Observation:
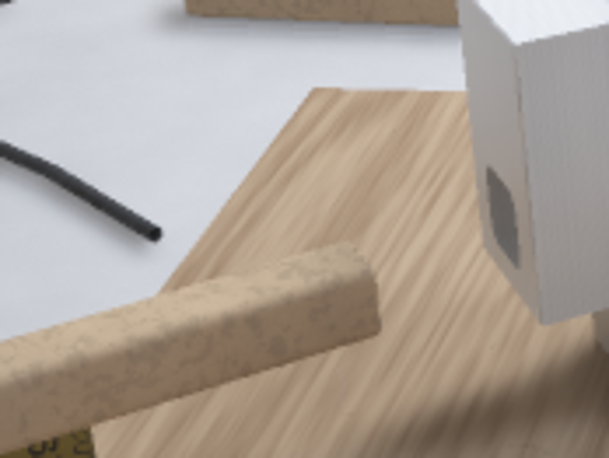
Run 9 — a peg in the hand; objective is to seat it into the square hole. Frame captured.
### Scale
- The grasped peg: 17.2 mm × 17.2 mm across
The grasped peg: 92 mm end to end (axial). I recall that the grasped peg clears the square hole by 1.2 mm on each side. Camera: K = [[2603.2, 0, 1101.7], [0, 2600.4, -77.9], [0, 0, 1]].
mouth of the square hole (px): (503, 217)
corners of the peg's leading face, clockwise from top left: (345, 240), (375, 268), (382, 334), (352, 305)
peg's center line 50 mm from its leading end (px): (125, 359)
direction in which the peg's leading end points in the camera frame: [0.79, -0.21, 0.57]
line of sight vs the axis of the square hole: 76°
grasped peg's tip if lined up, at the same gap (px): (354, 255)
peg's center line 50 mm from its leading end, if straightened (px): (117, 351)
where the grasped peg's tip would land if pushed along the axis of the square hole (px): (512, 248)
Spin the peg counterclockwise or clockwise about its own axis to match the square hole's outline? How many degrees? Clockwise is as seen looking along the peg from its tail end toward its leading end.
clockwise, 1°
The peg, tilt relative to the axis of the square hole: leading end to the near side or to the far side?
far side
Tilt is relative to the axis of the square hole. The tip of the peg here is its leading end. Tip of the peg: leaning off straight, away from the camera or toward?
Away
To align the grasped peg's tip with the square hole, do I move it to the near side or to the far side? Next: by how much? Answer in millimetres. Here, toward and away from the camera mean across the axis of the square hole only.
Hard to tell from this view: probably between 4.0 mm to the near side and 10.0 mm to the far side. I'd look again from closer, or from another side.
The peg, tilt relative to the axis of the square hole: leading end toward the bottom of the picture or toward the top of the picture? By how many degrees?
up, 2°
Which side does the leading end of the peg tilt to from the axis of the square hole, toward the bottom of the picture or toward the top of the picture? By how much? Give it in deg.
up, 2°
